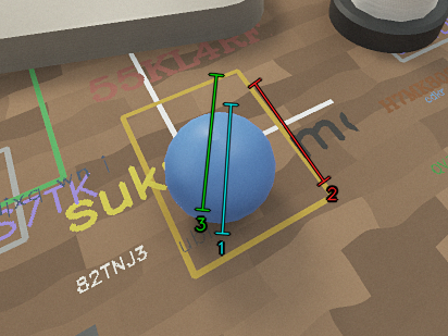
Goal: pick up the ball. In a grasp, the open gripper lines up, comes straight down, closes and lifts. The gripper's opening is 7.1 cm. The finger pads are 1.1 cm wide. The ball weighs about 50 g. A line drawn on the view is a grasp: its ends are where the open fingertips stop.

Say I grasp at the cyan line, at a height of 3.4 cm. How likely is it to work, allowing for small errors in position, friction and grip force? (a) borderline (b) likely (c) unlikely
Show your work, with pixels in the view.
Open fingertips: (230, 104) and (222, 233)
Way in: clear.
The fingers overlap it by 2.1 cm from their tips.
Width at the pads: 5.1 cm
Once gripped, the pads press on it about 10° from head-on.
Weight: about 50 g
Center of mass: (220, 167), 0.4 cm horizontally from the middle of where it's gripped
The pads can hold that.
Answer: b
